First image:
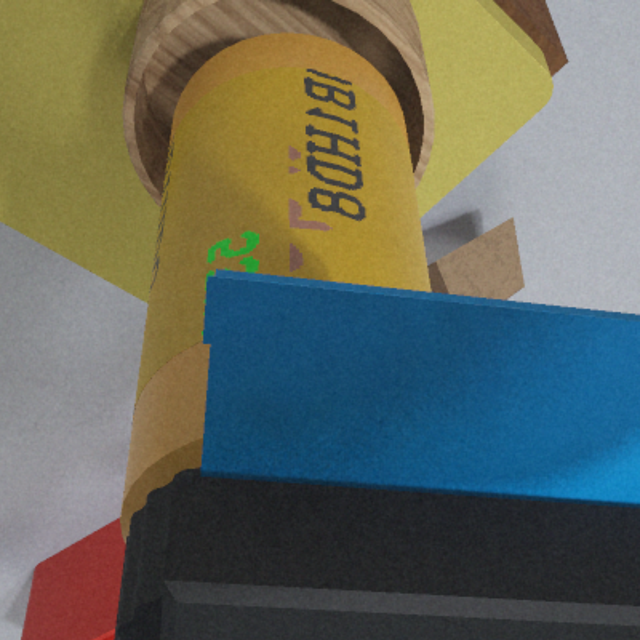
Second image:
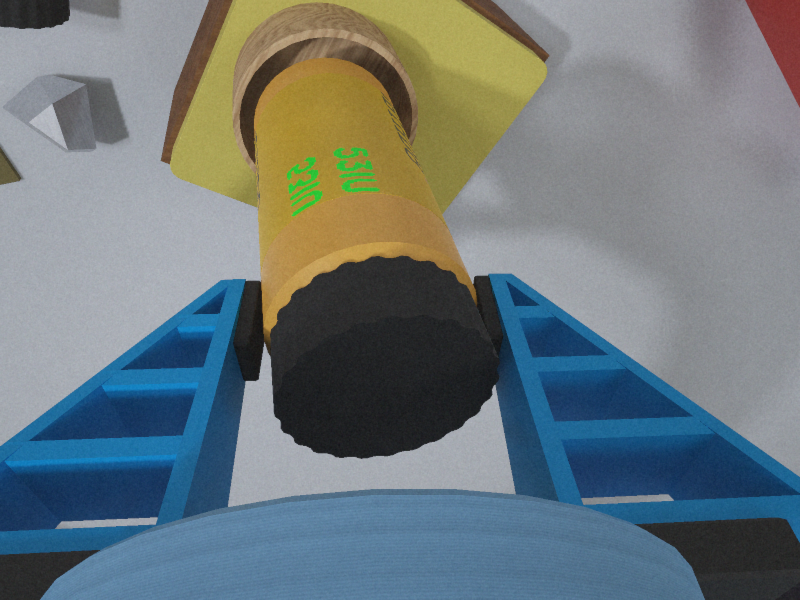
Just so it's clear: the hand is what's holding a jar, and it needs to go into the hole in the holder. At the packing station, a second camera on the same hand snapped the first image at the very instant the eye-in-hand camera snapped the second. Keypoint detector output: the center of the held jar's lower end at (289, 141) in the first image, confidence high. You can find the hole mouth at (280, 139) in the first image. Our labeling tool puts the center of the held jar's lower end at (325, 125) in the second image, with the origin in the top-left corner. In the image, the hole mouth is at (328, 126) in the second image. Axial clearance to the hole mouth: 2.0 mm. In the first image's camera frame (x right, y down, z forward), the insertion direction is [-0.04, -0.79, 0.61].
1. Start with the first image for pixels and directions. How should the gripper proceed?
It's lined up and straight, so push it straight in.
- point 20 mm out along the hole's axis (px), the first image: (280, 219)
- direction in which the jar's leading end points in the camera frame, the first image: [-0.04, -0.79, 0.61]
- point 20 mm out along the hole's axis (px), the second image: (338, 166)
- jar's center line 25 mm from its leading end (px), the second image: (338, 177)
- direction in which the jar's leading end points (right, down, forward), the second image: [-0.21, -0.68, 0.70]
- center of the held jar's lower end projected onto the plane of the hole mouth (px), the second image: (324, 121)
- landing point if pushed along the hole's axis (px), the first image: (289, 134)
